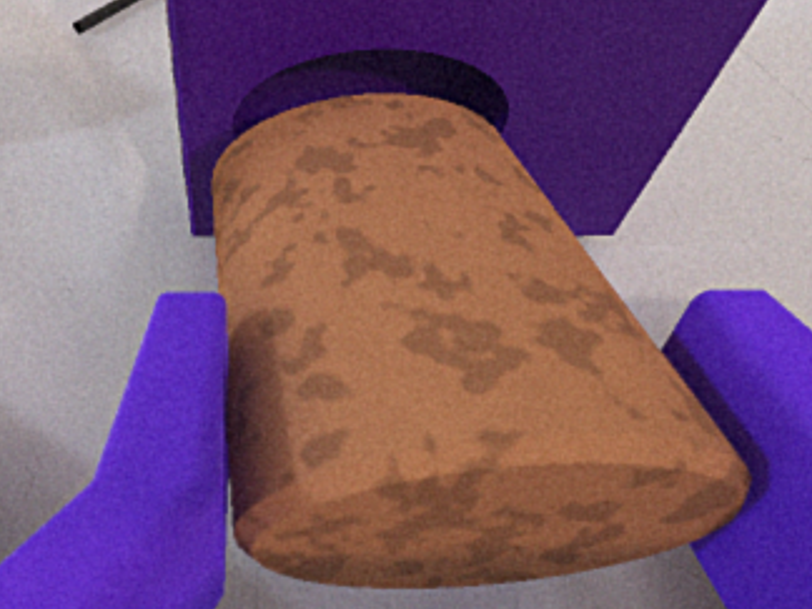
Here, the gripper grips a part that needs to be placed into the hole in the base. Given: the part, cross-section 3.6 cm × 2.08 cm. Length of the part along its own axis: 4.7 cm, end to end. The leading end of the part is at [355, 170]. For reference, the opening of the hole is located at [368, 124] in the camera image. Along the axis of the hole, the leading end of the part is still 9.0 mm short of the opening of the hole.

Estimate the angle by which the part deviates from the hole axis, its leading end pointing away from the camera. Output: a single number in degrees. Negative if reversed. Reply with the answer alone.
5.7

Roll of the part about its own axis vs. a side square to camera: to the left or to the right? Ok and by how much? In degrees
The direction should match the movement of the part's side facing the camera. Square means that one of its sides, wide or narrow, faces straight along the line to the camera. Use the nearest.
23.2 deg right

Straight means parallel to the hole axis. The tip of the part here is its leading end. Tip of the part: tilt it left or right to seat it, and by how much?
Right by 6.4°

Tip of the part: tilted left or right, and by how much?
Left by 6.4°

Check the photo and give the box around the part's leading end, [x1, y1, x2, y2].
[222, 99, 490, 230]

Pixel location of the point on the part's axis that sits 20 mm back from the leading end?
[394, 275]

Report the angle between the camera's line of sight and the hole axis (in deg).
36.2

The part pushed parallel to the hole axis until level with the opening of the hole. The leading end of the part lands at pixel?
[348, 126]
